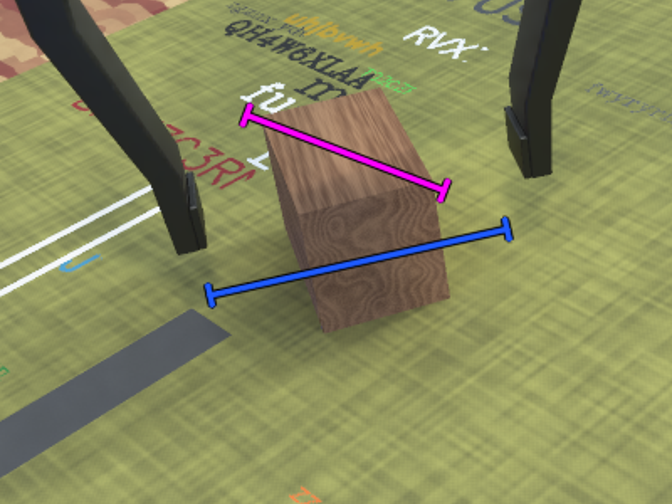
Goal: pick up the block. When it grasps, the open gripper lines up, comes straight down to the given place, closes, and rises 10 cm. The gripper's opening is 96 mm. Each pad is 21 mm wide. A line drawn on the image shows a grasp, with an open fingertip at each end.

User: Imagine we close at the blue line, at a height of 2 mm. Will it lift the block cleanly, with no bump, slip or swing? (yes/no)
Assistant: yes
